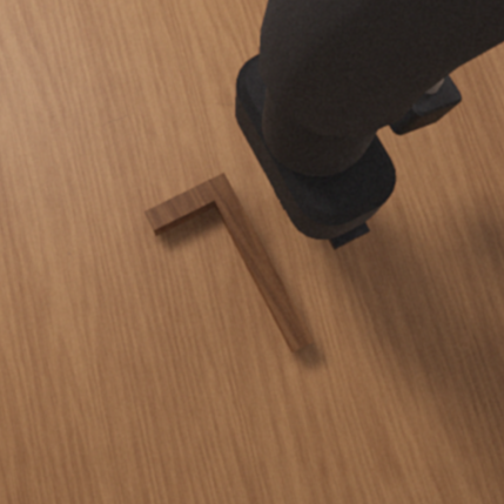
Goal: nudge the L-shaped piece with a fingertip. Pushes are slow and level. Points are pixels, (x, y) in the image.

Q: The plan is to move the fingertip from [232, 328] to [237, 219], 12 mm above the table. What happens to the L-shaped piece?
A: It slides along with almost no turn.
